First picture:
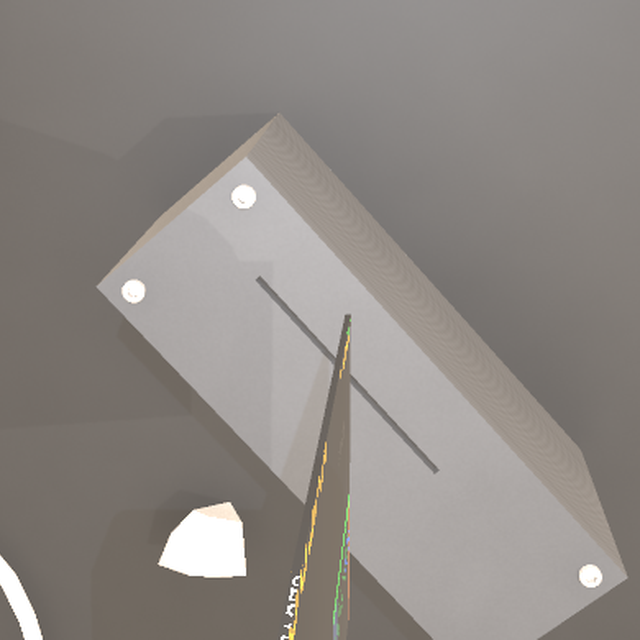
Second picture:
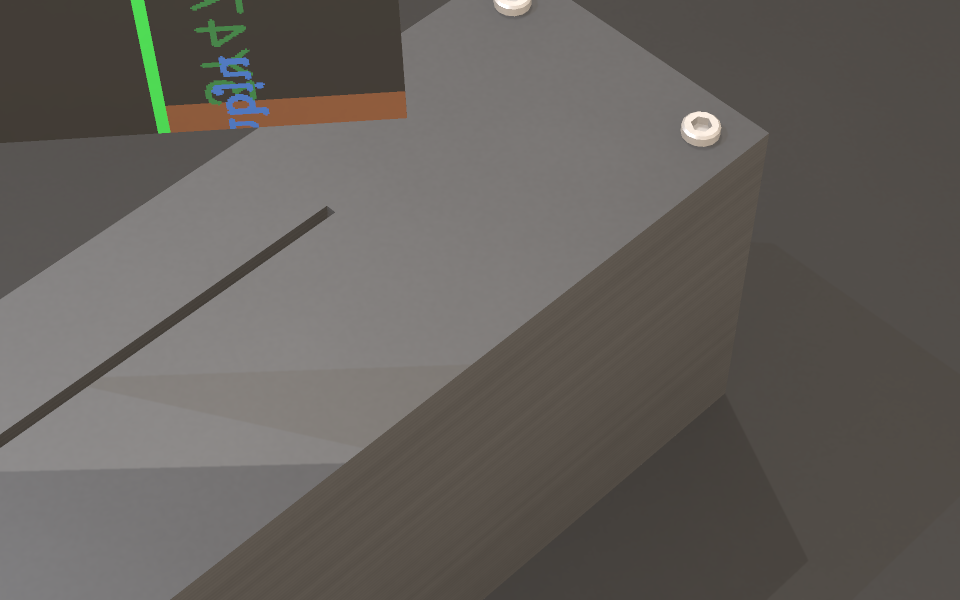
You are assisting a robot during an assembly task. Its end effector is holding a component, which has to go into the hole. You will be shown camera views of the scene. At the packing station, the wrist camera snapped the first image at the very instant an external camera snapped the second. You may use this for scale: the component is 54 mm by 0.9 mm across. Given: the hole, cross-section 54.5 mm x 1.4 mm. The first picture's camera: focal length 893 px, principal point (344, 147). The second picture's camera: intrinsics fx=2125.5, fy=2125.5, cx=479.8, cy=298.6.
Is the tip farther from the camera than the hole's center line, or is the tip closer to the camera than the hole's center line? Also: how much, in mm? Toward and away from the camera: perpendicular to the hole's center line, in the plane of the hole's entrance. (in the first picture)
Farther, 1.3 mm

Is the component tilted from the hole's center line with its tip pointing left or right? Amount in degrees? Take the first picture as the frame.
Right, 1.2°

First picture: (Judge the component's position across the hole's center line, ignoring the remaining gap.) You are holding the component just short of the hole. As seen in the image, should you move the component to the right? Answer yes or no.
No

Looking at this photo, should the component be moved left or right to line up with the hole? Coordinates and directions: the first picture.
It should be moved left.

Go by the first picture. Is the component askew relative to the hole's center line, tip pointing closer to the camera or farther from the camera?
Farther

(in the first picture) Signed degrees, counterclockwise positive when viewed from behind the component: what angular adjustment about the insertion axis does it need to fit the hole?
+41.4

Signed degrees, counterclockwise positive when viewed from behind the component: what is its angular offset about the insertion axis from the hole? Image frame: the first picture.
-41.4
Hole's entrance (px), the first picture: (348, 376)
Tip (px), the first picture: (347, 467)
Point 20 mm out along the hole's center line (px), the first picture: (342, 428)
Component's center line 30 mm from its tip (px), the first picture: (331, 585)
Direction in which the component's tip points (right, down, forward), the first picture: [0.08, -0.17, 0.98]
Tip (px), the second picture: (116, 133)
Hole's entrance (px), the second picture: (136, 345)
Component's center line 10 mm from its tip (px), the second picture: (98, 57)
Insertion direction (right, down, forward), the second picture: [-0.01, 0.64, 0.77]
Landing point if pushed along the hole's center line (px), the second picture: (150, 335)
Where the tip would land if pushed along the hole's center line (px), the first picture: (355, 383)

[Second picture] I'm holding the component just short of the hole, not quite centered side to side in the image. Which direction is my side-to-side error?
Rightward.
